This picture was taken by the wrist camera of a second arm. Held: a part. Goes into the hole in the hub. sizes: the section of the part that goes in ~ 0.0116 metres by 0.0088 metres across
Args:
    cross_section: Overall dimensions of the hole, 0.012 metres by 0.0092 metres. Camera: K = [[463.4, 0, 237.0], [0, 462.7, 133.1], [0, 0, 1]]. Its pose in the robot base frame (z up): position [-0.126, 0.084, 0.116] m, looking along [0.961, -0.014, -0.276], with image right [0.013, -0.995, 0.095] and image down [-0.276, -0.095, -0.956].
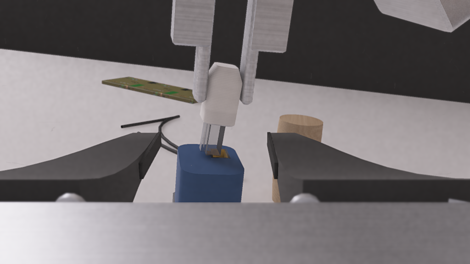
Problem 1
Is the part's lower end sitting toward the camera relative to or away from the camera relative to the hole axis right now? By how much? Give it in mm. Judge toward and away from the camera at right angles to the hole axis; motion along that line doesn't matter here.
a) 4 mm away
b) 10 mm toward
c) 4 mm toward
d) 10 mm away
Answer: c
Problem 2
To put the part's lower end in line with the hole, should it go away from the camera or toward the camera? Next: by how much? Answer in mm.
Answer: Away, 4 mm
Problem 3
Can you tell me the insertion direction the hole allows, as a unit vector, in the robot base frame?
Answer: [0.00, 0.00, -1.00]
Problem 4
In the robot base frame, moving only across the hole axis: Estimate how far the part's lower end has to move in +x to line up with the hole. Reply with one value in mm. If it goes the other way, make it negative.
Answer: 4
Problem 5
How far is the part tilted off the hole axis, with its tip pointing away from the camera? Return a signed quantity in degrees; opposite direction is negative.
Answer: -1
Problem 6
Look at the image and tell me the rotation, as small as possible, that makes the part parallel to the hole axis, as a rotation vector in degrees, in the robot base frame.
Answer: [-5, -1, 0]
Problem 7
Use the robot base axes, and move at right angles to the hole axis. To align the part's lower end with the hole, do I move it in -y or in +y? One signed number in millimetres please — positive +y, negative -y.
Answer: -4
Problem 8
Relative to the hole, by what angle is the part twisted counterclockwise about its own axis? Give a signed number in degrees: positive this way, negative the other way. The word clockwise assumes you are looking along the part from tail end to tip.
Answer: 2
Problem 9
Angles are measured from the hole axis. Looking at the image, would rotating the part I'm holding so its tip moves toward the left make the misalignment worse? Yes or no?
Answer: Yes
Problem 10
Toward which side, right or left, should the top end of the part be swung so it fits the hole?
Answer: left
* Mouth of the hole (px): (219, 153)
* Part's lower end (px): (211, 151)
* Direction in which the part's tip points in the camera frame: [-0.18, 0.95, 0.26]
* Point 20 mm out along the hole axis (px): (222, 112)
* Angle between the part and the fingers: 7 degrees
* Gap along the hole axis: 2 mm
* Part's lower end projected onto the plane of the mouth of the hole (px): (211, 155)
